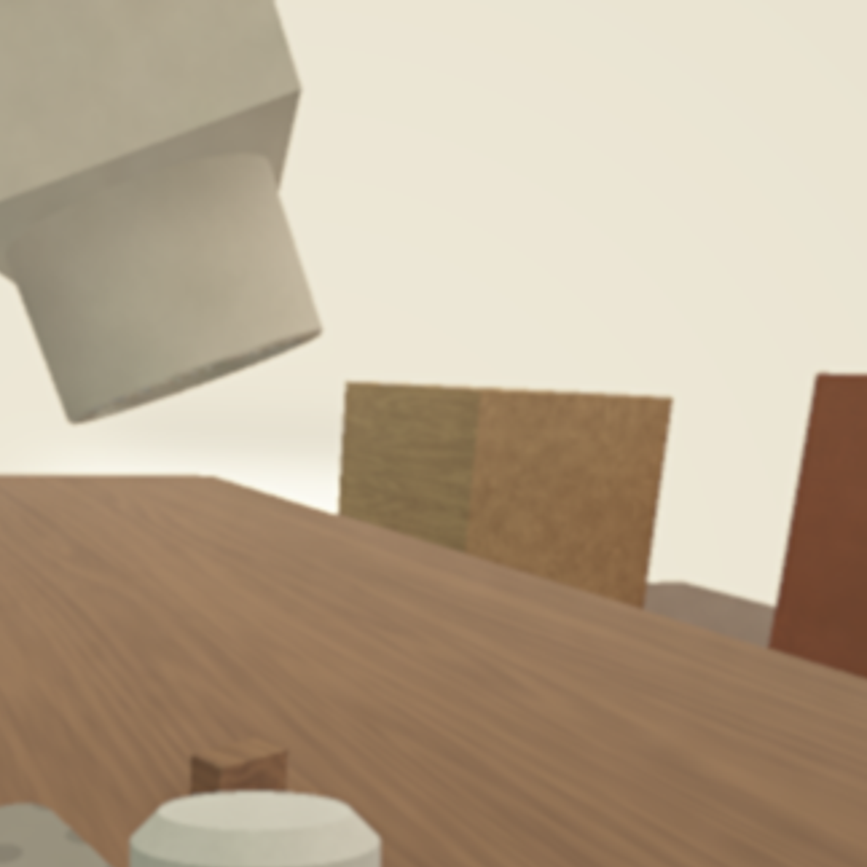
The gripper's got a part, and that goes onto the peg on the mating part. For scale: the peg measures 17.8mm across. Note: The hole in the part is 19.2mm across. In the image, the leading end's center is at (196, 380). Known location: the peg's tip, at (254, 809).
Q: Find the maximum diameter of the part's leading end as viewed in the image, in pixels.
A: 272
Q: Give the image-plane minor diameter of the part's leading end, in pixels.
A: 15
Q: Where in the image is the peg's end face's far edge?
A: (252, 792)
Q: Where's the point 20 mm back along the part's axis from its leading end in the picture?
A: (113, 143)
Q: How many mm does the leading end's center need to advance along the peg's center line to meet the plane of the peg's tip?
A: 33.9 mm
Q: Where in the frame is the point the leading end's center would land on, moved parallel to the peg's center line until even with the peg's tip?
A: (197, 773)
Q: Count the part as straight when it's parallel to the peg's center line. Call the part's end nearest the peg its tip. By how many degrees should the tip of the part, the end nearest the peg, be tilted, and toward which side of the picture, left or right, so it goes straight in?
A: 20° to the left
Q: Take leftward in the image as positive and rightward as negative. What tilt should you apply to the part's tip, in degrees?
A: 20°
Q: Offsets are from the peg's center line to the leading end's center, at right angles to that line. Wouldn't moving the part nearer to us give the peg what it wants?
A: Yes
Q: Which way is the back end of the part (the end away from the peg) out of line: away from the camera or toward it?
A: Toward it
